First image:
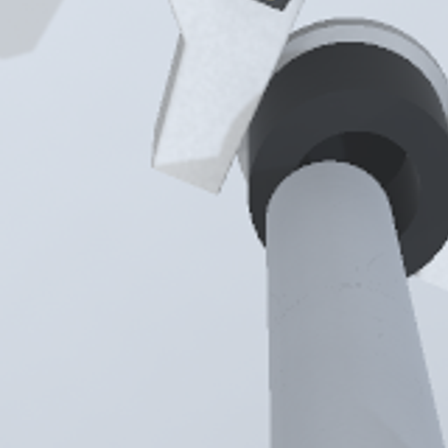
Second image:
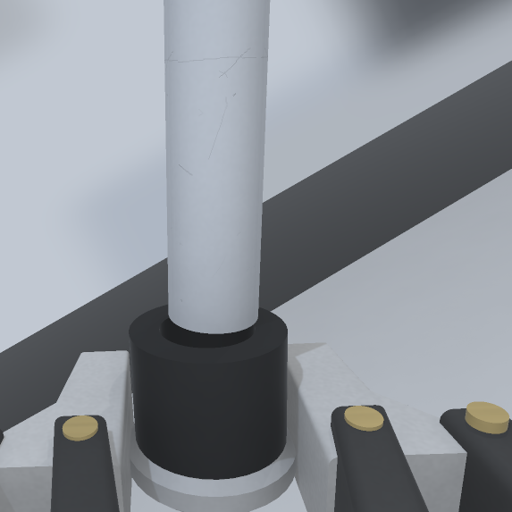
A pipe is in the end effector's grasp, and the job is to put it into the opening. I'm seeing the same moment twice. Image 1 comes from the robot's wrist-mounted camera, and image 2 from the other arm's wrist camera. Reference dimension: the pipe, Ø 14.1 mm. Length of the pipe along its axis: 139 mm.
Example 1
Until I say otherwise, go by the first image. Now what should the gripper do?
Tilt the pipe's tail end 3° farther from the camera, pivoting on its tip. Move the pipe 3.3 mm right and 2.7 mm closer to the camera. Then push it straight in.
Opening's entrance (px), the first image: (355, 193)
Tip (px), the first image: (328, 222)
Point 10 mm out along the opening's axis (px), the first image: (360, 228)
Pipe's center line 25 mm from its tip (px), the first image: (338, 304)
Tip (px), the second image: (212, 313)
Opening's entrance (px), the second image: (206, 327)
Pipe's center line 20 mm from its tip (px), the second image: (214, 190)
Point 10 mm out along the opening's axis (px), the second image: (204, 264)
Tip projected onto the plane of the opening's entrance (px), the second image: (212, 316)
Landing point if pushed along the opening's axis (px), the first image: (328, 220)
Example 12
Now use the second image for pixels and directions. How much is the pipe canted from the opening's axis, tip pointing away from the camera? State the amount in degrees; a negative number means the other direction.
3
